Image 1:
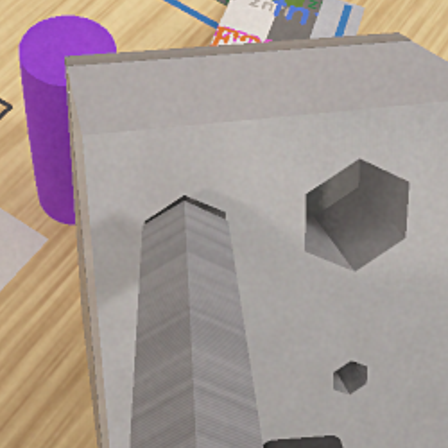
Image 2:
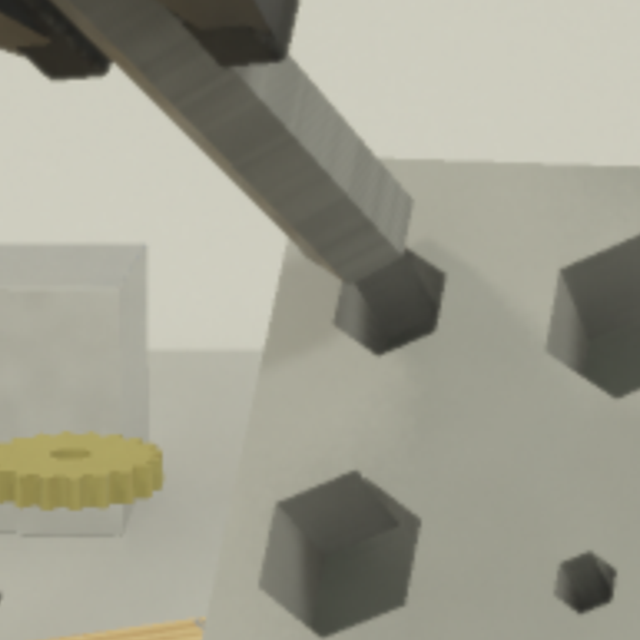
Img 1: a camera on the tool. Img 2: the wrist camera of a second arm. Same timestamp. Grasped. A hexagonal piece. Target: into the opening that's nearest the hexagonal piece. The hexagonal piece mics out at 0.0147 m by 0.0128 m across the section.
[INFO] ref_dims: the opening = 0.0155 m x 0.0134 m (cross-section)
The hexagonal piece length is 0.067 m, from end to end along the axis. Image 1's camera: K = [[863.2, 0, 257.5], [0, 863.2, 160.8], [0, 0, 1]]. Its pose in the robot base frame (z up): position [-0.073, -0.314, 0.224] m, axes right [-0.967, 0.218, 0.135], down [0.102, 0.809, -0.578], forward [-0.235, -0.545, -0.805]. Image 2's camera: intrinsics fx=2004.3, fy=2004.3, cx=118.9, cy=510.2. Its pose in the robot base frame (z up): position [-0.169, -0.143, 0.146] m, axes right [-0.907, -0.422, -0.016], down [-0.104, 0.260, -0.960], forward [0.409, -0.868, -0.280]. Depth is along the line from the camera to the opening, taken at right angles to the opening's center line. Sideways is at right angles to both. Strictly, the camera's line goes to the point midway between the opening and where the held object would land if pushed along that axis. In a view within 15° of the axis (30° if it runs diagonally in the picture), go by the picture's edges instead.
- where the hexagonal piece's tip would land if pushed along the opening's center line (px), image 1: [174, 214]
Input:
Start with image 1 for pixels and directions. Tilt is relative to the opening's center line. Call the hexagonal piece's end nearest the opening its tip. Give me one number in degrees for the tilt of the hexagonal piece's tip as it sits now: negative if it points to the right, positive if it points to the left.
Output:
-9°
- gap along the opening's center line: 0.0103 m
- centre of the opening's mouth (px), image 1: [185, 238]
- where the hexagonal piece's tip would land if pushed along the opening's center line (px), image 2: [383, 266]
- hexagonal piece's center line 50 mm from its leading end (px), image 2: [165, 18]
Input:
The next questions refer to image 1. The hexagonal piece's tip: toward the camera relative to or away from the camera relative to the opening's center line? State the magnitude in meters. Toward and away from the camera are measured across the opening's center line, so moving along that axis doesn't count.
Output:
toward, 0.0047 m
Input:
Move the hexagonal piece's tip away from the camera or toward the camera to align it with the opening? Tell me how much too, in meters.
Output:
away, 0.0047 m
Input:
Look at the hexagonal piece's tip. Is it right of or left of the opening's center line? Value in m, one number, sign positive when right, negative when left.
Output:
-0.0002
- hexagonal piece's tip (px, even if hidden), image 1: [186, 243]
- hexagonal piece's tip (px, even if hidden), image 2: [362, 232]
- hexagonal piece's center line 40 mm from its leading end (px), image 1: [194, 410]
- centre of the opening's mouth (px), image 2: [389, 299]
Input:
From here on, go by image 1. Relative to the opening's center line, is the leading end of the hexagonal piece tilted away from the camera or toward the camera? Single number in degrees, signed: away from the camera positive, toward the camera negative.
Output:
3
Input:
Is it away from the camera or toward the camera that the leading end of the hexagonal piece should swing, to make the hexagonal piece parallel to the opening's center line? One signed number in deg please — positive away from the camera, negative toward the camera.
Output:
-3
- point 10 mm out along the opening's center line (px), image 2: [369, 267]
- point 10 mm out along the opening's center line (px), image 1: [197, 266]
